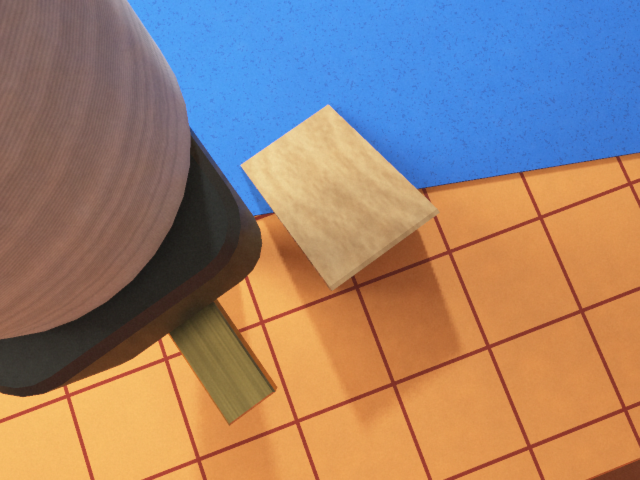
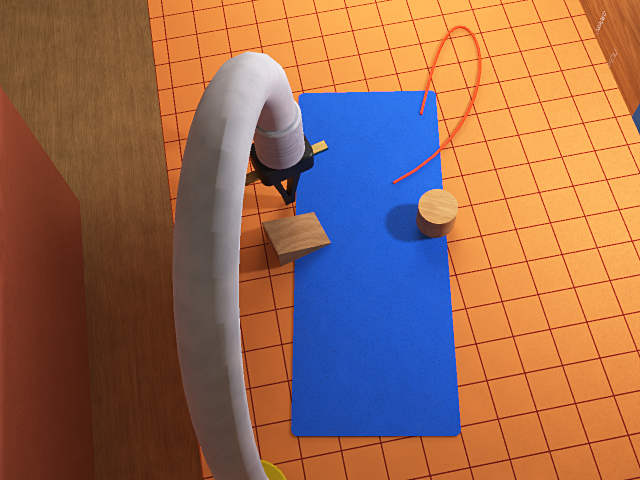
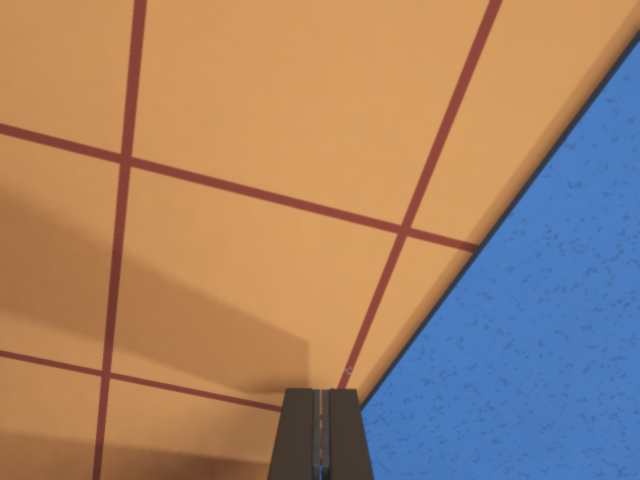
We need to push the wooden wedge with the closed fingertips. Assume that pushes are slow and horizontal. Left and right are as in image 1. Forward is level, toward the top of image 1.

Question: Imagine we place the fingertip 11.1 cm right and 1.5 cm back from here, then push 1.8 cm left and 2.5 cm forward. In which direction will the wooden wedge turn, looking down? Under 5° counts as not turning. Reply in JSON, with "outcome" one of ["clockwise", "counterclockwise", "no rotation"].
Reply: {"outcome": "counterclockwise"}
